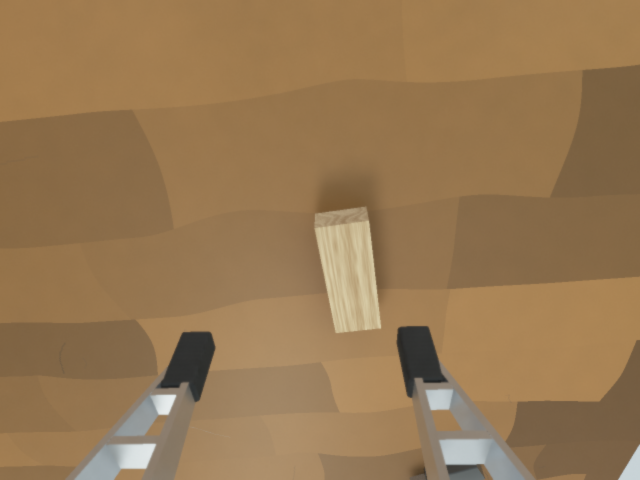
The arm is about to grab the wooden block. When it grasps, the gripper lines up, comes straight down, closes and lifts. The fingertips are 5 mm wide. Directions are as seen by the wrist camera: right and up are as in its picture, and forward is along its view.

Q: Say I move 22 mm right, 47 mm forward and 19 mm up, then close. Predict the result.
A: It's held firmly, and lifts cleanly.

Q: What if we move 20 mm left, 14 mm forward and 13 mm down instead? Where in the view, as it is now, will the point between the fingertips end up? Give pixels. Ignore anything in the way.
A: (246, 366)

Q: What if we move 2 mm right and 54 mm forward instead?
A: (313, 307)
